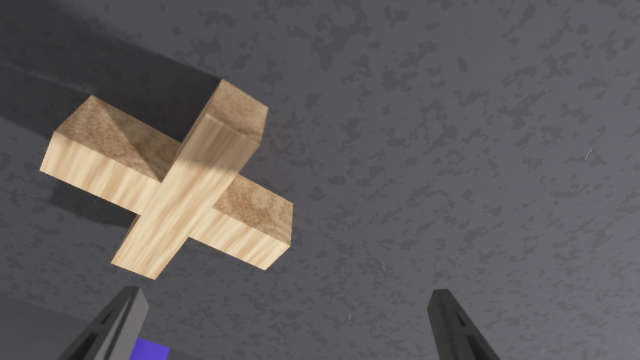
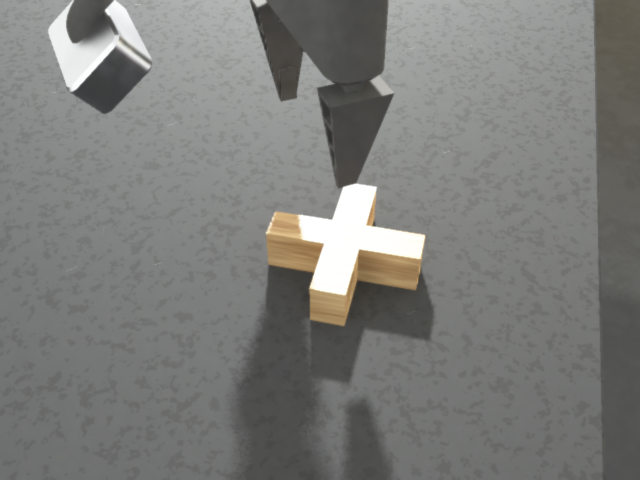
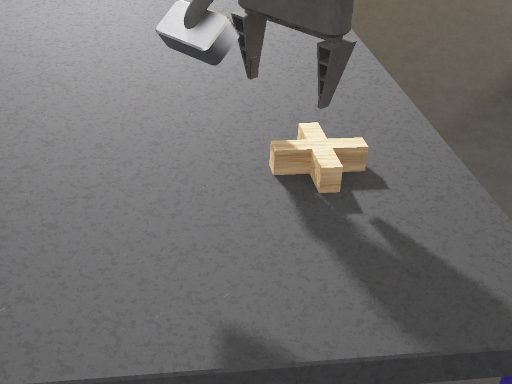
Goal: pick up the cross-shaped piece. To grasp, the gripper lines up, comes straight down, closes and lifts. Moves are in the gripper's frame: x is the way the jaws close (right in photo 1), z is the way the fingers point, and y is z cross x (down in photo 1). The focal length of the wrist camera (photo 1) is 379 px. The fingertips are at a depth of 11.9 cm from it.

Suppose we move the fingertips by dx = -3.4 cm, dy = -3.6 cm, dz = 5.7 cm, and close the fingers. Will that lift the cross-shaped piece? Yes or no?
No
